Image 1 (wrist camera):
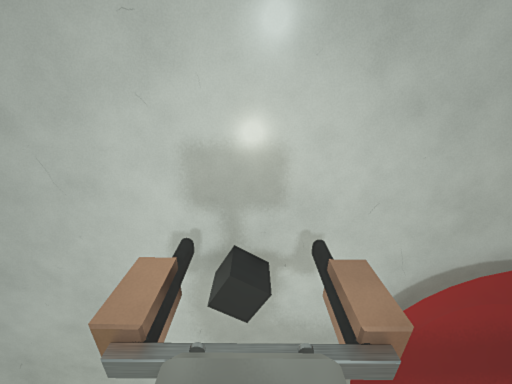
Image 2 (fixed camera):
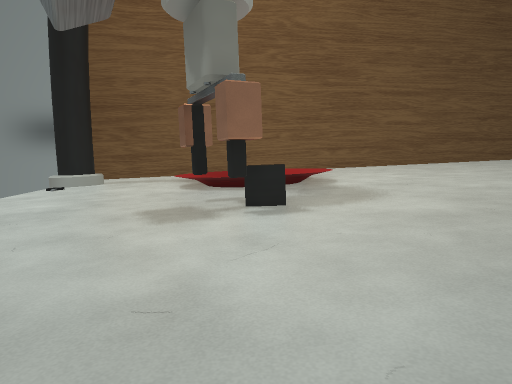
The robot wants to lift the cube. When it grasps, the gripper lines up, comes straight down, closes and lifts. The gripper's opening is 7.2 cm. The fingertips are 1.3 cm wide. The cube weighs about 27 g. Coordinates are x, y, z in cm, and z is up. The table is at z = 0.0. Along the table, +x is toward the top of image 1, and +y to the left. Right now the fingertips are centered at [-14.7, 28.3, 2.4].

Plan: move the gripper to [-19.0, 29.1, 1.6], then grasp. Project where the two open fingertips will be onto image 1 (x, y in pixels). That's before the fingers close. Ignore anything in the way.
[193, 286] and [292, 287]

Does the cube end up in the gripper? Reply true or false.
true

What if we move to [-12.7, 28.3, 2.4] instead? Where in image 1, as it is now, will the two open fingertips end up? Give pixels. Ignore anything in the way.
[191, 217] and [315, 218]

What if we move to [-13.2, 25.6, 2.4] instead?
[237, 223] and [358, 225]
